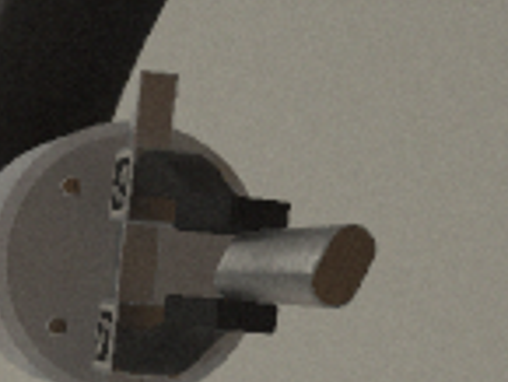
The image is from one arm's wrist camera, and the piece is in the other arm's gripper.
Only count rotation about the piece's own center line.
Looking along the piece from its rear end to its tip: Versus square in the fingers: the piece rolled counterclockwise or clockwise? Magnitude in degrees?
21° counterclockwise
